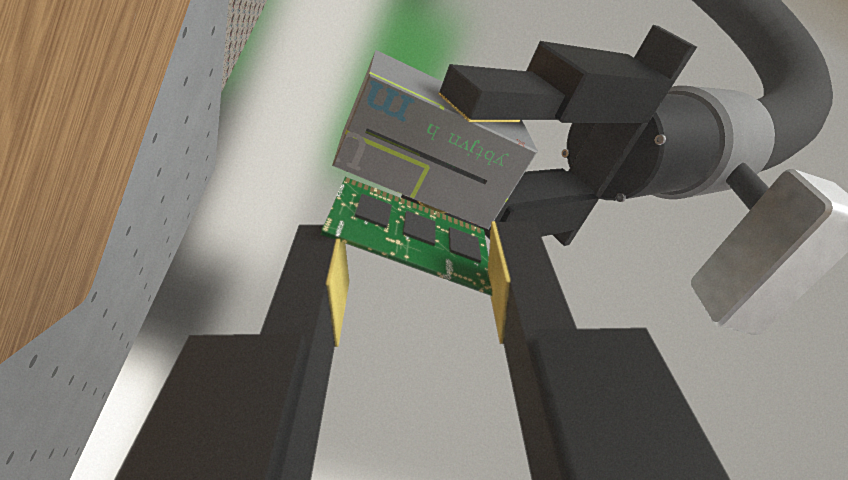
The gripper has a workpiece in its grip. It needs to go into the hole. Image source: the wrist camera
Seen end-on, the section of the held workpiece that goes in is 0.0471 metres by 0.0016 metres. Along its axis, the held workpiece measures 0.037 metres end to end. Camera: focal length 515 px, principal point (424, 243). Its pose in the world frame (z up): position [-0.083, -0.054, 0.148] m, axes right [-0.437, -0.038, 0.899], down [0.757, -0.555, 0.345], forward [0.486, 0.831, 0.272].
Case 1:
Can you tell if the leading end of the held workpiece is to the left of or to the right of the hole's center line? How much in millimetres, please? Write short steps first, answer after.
Leading end at (415, 205), hole at (428, 157)
Gap along the axis ≈ 26.8 mm
Pushed straight in, it lands at (414, 169)
Its miss has a component of 13.5 px to the left
Scale that way ≈ 2.79 px/mm
Offset = 13.5 / 2.79 = 4.8 mm
Answer: 4.8 mm left
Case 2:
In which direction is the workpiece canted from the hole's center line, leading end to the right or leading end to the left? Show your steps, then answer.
Leading end at (415, 205)
30 mm back along its center line: (411, 251)
If it were straight, that would be at (415, 259)
The difference has a component of 4.1 px to the left
At about 3.75 px/mm, that's 4.1 / 3.75 = 1.1 mm
Its back end leans asin(1.1 / 30) = 2° that way, so its leading end points to the right
Answer: Right
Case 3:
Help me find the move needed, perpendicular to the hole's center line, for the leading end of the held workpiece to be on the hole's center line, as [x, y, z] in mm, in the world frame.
[-6.2, 0.0, 2.2]
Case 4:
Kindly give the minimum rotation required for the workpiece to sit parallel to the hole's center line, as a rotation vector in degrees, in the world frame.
[-4, 0, 4]
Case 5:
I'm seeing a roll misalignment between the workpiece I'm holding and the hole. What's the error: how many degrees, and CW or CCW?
3° CCW
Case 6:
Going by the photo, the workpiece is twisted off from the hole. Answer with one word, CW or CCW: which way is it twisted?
CCW
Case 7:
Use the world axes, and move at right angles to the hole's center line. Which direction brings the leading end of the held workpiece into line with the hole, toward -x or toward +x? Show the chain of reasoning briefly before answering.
Move to the right ≈ 4.8 mm, along [-0.46, -0.02, 0.89]
Move away from the viewer ≈ -4.4 mm, along [0.89, -0.01, 0.46]
x: 4.8 × -0.46 + -4.4 × 0.89 = -6.1 mm
Answer: -x
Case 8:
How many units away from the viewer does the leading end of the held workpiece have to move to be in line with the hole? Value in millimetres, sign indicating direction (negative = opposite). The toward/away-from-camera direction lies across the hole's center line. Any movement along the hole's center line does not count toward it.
-4.4
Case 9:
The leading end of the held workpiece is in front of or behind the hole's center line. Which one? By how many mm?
4.4 mm behind
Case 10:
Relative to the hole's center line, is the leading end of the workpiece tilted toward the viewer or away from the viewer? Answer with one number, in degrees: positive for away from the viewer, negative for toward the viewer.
5
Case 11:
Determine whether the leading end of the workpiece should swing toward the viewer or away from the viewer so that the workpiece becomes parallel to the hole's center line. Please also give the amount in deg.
5 deg toward
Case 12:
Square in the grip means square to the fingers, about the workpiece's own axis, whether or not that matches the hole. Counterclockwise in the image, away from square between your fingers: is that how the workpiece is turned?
No
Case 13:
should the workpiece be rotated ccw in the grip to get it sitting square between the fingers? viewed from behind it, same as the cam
yes
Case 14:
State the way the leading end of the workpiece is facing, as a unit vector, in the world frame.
[0.06, 0.99, 0.10]
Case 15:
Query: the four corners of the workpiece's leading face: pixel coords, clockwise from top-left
(346, 176), (482, 228), (480, 232), (344, 181)
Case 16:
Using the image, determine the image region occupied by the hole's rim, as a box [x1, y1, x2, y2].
[365, 128, 487, 184]
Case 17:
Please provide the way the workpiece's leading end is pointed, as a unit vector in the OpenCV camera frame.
[0.02, -0.47, 0.88]
